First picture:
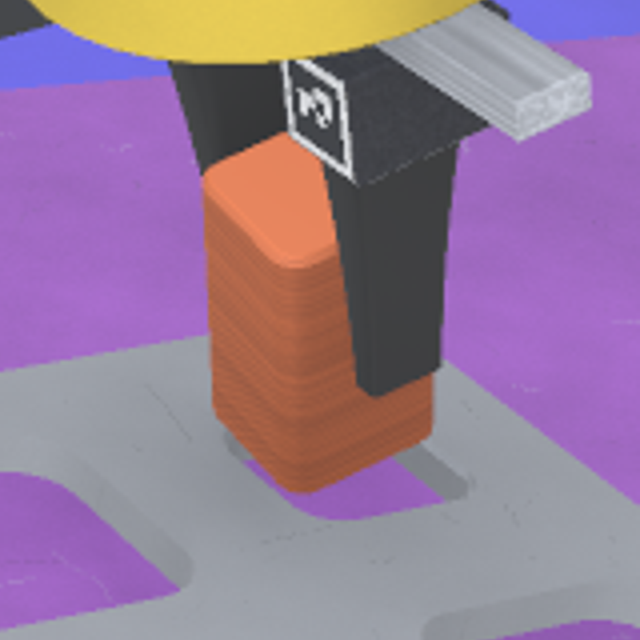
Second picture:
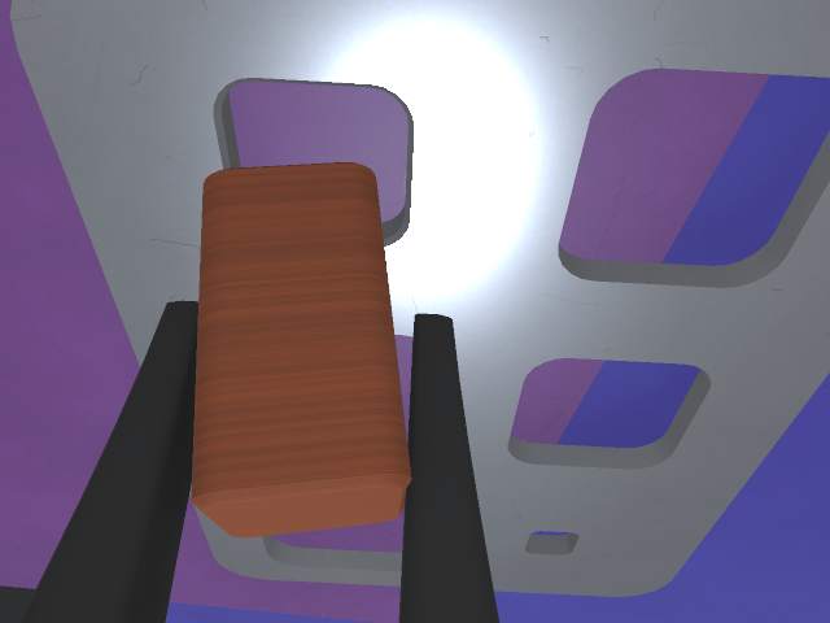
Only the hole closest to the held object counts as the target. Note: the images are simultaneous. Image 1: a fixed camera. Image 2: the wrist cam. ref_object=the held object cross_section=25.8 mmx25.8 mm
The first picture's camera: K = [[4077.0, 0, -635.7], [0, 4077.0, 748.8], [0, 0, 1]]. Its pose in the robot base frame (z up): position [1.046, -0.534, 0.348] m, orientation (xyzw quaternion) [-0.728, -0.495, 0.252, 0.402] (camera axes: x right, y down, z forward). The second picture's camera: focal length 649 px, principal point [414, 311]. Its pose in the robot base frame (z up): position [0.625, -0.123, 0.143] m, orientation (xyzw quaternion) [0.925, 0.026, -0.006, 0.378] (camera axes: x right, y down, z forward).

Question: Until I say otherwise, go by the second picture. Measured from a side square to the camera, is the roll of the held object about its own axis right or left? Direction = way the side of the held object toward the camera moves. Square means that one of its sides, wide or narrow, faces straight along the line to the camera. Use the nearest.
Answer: Left
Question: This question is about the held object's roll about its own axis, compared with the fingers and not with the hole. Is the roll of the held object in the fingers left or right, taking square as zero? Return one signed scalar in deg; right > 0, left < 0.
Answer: +1
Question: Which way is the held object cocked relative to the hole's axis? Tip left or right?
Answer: Left
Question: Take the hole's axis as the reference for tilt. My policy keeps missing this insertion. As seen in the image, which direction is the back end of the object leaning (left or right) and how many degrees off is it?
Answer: Right, 14 degrees
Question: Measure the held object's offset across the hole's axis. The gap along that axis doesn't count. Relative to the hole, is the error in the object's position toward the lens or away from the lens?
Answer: Away from the lens
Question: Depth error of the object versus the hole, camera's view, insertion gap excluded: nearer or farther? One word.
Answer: farther
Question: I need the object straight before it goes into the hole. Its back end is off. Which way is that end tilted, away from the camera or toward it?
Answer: Away from the camera.
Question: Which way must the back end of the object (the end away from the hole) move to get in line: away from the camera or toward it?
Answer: Toward it
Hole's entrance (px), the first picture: [348, 460]
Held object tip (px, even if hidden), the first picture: [322, 421]
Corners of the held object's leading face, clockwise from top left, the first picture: [213, 407], [346, 345], [433, 435], [297, 499]
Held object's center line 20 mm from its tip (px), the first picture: [319, 325]
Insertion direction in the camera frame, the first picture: [-0.03, 0.84, 0.55]
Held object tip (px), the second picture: [296, 212]
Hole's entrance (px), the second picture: [317, 172]
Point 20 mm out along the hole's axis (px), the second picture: [298, 248]
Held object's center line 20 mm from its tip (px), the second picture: [301, 321]
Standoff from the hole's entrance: 6.1 mm
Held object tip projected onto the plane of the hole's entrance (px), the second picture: [302, 191]
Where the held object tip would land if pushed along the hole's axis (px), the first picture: [315, 456]
